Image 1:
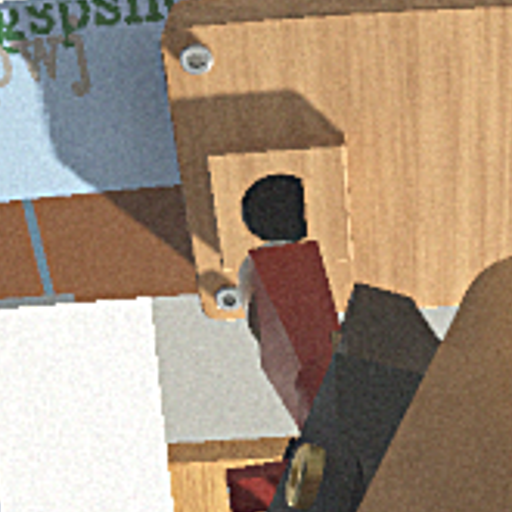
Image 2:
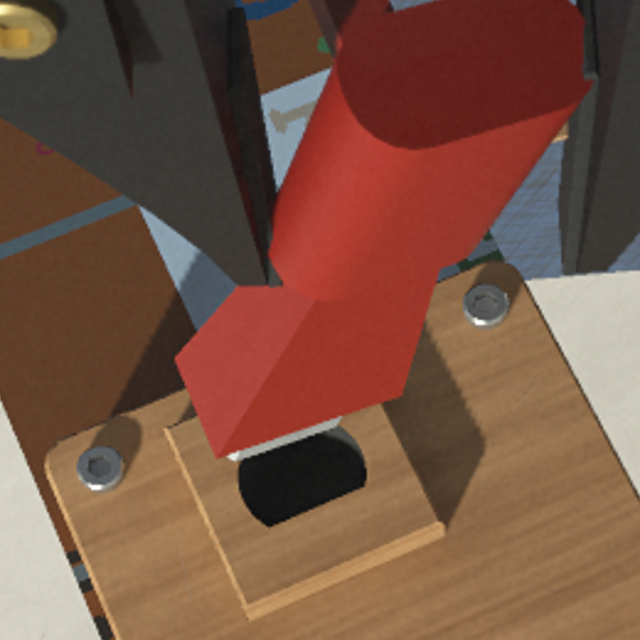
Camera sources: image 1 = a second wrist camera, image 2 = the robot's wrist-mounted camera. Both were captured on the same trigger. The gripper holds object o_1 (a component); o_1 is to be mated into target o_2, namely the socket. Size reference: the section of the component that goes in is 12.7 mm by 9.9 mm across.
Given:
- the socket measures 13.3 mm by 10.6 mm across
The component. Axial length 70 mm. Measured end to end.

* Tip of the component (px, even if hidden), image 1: (277, 279)
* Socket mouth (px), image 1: (281, 209)
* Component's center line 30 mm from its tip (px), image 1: (313, 364)
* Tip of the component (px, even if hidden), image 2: (270, 411)
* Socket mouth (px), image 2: (302, 474)
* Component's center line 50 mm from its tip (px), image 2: (393, 196)
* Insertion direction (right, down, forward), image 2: [0.00, 0.33, 0.94]
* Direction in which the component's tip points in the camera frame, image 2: [-0.26, 0.24, 0.93]
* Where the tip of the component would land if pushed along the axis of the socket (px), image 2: (286, 479)
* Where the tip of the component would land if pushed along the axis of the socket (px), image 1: (280, 218)
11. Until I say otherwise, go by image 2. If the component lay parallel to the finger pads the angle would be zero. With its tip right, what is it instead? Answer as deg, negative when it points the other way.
-15
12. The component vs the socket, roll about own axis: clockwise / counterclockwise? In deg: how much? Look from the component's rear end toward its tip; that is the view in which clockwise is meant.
Clockwise, 1°
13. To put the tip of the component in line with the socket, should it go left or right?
Right
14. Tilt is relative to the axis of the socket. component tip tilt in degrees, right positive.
-14
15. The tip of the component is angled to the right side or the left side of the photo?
It is angled to the left side.
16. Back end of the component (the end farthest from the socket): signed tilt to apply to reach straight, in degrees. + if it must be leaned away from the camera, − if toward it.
9°
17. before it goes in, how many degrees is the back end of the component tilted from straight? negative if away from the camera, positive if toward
+9°
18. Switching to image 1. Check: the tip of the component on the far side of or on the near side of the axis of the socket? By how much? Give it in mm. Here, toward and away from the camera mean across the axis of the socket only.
Far side, 1.7 mm
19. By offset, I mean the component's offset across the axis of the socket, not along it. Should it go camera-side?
Yes.
